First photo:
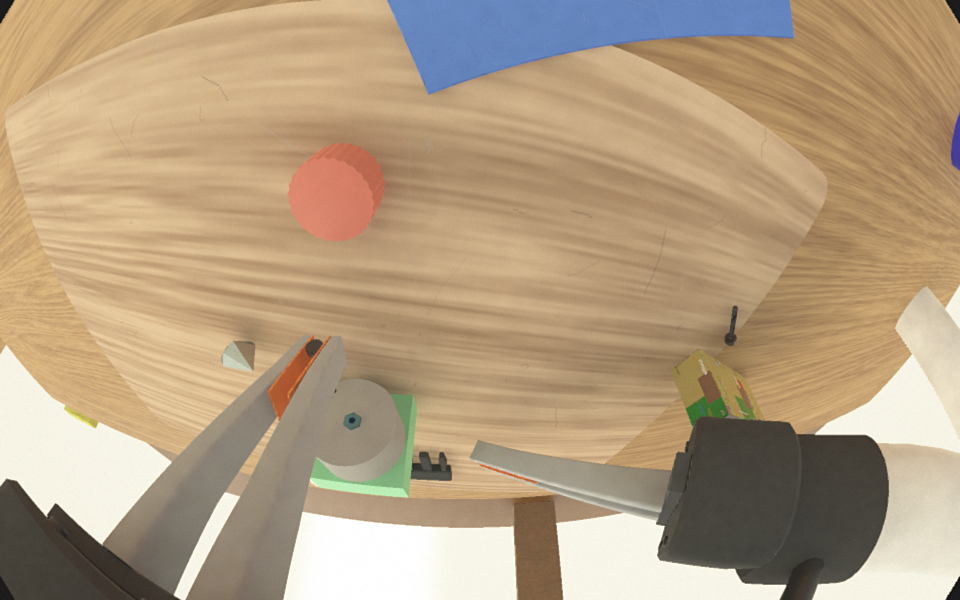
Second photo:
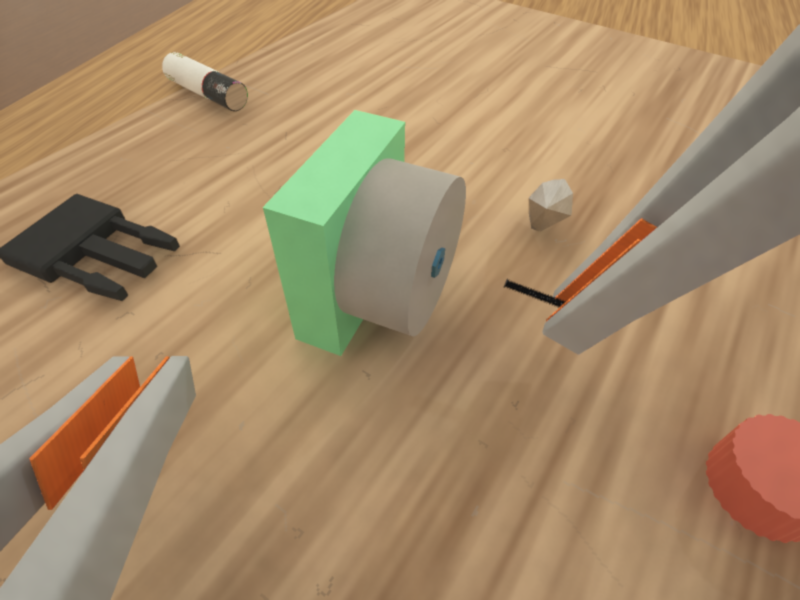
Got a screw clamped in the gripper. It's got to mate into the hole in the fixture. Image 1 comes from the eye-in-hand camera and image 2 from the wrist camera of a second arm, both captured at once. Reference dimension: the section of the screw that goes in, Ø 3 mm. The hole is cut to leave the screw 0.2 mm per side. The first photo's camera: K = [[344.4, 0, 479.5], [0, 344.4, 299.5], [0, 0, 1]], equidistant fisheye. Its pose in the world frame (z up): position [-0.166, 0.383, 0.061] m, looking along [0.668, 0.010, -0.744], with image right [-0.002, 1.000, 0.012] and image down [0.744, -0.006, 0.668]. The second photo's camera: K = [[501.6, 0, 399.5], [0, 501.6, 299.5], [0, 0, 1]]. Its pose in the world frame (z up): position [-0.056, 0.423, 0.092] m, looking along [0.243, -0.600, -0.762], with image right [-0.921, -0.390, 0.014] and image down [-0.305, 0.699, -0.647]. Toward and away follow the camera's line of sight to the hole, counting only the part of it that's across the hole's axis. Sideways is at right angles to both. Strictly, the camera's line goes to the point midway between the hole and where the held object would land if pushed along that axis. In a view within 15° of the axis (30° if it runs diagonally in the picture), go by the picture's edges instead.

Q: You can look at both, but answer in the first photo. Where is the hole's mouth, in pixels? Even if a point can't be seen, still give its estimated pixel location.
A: (351, 420)
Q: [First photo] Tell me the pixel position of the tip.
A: (333, 391)
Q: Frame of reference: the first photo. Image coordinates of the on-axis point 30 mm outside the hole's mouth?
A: (330, 383)
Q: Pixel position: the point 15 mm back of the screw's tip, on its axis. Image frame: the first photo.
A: (323, 368)
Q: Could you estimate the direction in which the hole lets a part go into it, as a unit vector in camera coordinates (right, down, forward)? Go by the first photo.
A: [0.00, 0.74, 0.67]
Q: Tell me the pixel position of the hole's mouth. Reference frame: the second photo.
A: (440, 263)
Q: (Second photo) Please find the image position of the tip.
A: (505, 282)
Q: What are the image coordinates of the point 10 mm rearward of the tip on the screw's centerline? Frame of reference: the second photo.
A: (539, 295)
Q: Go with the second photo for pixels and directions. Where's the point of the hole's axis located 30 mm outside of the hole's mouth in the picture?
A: (545, 295)
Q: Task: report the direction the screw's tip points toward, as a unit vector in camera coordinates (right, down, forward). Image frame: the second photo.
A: [-0.91, -0.36, 0.21]
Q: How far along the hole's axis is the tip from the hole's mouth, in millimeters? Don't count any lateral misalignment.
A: 18.6 mm
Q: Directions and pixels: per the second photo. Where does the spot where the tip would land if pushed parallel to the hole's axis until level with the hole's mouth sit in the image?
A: (443, 264)
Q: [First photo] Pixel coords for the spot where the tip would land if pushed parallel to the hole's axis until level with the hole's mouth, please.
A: (346, 412)
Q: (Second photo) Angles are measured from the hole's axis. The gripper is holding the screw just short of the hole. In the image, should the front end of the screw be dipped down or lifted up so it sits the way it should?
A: down
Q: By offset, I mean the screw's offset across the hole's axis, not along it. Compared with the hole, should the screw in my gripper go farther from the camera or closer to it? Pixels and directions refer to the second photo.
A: It should go closer to the camera.
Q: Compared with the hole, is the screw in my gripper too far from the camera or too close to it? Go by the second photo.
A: It's too far from the camera.
